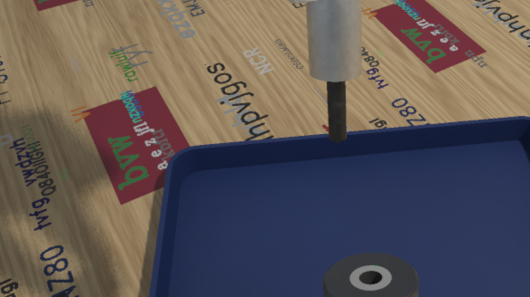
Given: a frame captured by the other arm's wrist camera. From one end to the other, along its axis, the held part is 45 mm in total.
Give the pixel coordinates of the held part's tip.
[337, 139]
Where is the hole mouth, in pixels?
[370, 277]
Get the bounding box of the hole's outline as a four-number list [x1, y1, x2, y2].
[359, 270, 382, 284]
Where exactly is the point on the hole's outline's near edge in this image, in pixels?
[371, 284]
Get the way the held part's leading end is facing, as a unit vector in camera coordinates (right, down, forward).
[-0.02, 0.88, 0.48]
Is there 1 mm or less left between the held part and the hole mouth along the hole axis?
no
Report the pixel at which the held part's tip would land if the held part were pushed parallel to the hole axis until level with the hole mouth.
[341, 222]
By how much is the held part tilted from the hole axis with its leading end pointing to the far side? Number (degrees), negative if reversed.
5.4
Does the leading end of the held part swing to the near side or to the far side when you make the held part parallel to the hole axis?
near side
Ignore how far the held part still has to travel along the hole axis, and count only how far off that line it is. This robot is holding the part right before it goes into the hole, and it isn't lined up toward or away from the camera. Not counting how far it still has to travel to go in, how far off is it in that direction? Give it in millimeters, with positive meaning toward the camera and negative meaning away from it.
-20.0 mm
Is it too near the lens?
No
